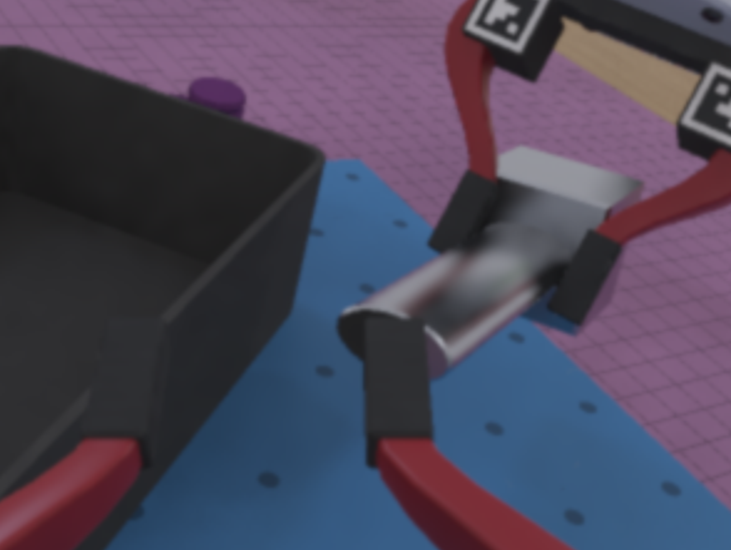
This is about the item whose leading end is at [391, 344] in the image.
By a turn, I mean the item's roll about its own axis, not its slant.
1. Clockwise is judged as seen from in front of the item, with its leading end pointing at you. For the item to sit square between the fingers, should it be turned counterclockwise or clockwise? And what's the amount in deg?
Clockwise, 9°
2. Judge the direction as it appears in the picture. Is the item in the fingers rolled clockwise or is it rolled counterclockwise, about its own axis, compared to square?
Counterclockwise
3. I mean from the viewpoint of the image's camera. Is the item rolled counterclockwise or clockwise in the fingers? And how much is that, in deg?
Counterclockwise, 9°
